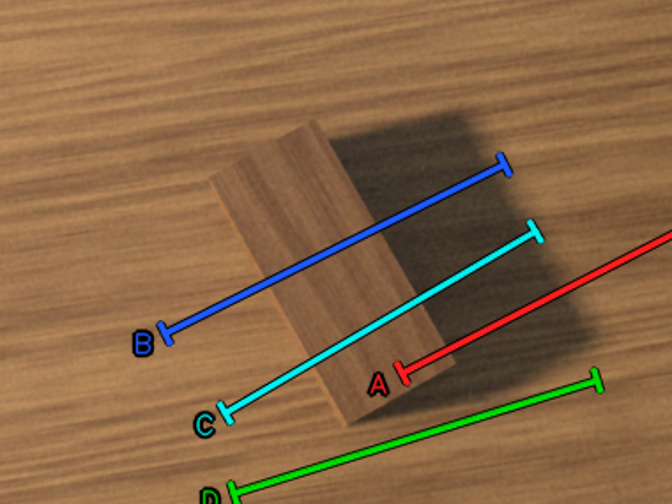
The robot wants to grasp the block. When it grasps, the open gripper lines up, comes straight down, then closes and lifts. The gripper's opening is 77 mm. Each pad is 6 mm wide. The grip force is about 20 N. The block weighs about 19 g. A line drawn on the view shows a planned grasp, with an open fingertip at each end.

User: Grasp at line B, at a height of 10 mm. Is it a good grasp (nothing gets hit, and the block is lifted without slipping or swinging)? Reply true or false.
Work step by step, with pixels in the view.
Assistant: Open fingertips: (165, 333) and (504, 164)
Way in: clear.
The fingers overlap it by 14 mm from their tips.
Width at the pads: 23 mm
Once gripped, the pads press on it head-on.
Weight: about 19 g
Center of mass: (329, 276), 5 mm horizontally from the middle of where it's gripped
The pads can hold that.
Answer: true
